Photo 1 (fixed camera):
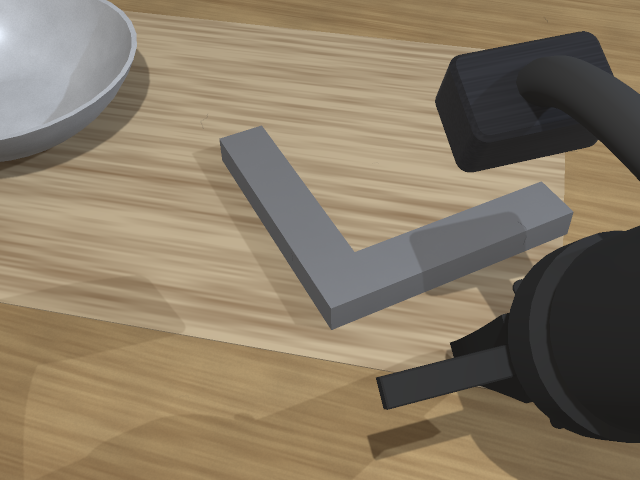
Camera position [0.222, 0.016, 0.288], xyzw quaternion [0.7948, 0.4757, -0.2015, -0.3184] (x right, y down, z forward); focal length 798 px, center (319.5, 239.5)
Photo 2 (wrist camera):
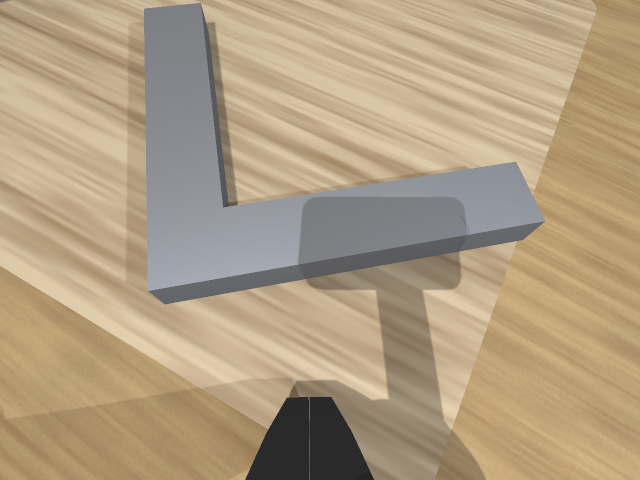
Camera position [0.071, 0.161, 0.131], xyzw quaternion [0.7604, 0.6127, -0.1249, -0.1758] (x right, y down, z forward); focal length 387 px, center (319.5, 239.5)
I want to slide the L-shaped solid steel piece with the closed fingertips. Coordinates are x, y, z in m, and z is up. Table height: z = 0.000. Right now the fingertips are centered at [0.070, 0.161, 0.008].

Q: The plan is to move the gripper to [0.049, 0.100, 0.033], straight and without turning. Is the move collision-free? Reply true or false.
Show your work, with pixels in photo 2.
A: Path of the gripper's tip: [309, 417] to [36, 383]
Height above the table: 0.008 m to 0.033 m
Nothing is in the way.
Answer: true

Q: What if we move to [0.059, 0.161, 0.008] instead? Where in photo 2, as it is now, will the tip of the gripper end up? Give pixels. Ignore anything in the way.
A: [301, 376]
